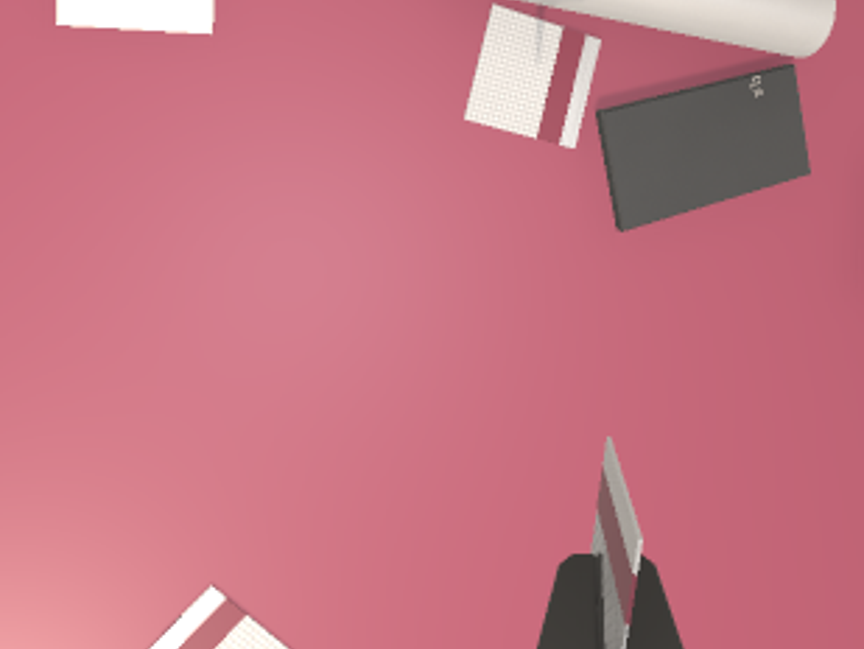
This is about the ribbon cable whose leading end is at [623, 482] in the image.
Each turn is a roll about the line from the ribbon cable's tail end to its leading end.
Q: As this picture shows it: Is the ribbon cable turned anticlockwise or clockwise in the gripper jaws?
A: Anticlockwise
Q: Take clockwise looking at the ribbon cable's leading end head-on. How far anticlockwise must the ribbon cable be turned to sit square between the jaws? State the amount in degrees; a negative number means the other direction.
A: -6
